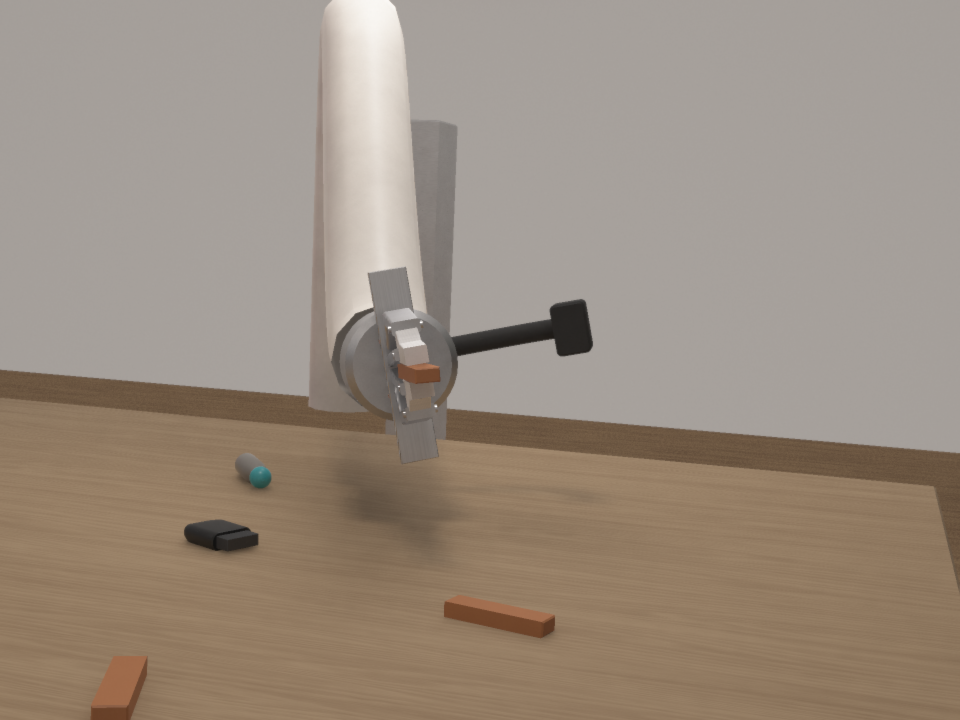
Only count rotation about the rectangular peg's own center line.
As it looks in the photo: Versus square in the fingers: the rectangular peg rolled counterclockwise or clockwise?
clockwise
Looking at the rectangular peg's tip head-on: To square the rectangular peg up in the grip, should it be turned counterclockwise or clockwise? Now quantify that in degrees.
6 deg counterclockwise
